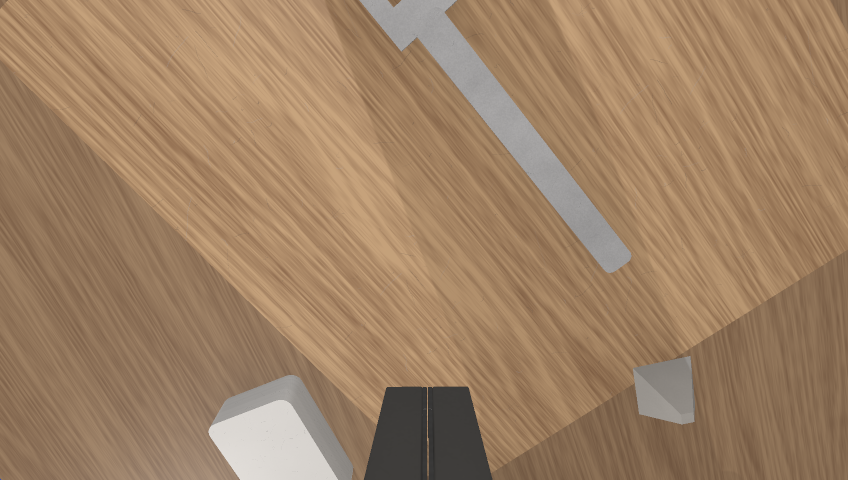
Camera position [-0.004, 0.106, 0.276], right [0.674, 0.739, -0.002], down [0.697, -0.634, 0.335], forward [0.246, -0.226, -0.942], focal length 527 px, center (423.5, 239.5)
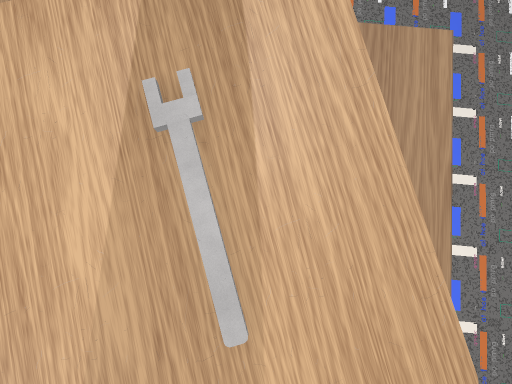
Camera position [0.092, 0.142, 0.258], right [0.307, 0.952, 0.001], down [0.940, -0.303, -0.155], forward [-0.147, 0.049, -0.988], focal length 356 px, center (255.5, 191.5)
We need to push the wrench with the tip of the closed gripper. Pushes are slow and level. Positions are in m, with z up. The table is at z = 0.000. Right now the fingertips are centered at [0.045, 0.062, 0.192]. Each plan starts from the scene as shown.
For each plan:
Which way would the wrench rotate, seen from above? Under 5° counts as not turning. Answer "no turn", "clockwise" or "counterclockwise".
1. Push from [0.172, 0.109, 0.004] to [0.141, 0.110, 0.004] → no turn
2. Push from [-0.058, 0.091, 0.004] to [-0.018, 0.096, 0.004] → no turn
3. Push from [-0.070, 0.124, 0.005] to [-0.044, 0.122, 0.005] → no turn
